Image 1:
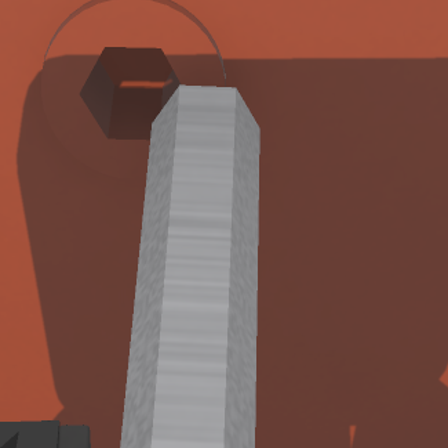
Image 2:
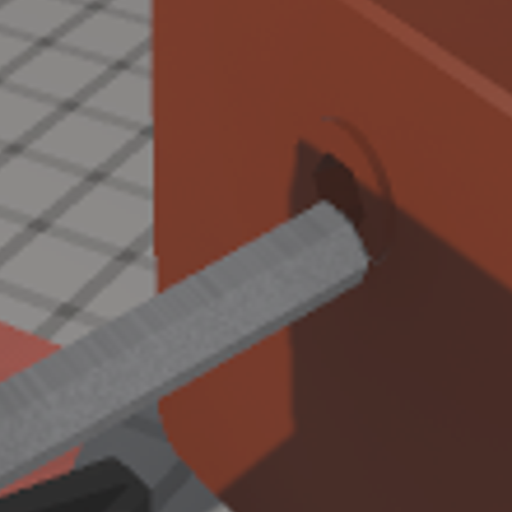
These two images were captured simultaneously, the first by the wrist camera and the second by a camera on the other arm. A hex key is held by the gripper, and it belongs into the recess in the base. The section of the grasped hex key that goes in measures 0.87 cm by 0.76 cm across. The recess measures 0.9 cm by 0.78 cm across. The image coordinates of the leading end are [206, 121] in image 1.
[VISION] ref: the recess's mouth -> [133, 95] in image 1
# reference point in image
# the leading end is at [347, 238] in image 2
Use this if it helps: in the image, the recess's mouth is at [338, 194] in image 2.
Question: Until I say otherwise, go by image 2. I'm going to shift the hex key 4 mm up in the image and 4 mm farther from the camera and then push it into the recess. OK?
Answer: No. Swing the hex key's tail end 9 degrees up in the image and 11 degrees closer to the camera, pivoting on its leading end. Then make that move, and guide it straight in.
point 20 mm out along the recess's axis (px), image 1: [121, 226]
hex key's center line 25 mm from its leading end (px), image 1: [191, 373]
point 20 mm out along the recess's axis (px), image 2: [163, 256]
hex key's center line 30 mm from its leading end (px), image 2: [77, 392]
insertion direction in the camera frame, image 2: [0.81, -0.26, 0.53]
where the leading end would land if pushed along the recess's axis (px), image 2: [374, 228]
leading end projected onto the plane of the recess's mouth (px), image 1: [205, 103]

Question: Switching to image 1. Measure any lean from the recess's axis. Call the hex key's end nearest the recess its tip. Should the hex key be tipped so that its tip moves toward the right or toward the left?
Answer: Its tip should move toward the left.

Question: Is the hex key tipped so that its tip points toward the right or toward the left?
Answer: Its tip points toward the right.

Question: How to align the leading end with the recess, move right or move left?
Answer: left

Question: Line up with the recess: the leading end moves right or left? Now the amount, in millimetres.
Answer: left, 6 mm

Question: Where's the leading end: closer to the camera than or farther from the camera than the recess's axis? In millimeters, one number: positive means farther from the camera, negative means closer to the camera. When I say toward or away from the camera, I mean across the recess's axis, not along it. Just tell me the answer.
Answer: 0

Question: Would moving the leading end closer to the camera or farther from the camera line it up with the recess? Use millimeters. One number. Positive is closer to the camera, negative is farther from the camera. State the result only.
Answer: 0

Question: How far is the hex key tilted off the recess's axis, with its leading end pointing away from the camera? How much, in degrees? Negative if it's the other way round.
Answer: -14
